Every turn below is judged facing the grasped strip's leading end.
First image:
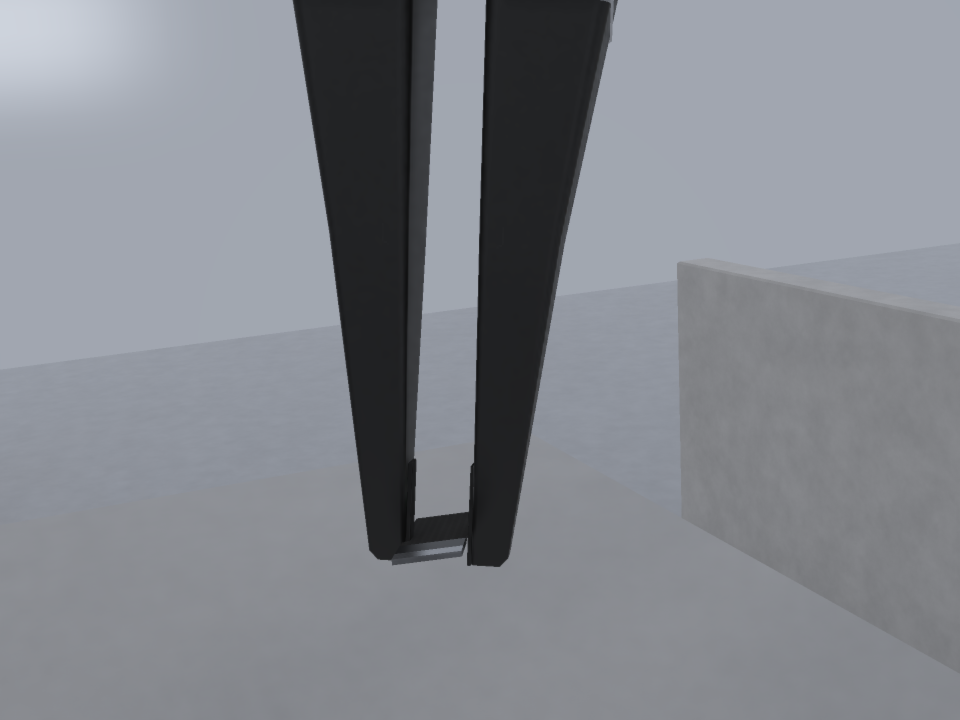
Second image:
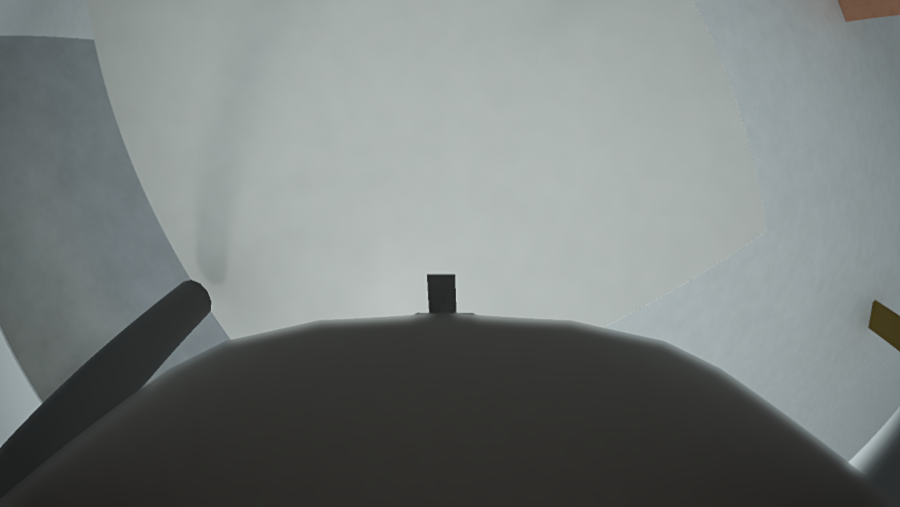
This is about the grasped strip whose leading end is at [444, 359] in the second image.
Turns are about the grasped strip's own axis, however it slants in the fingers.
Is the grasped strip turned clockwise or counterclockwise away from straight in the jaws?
counterclockwise
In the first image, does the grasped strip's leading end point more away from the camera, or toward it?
toward
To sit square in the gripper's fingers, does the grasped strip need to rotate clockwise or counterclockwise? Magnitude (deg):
10° clockwise
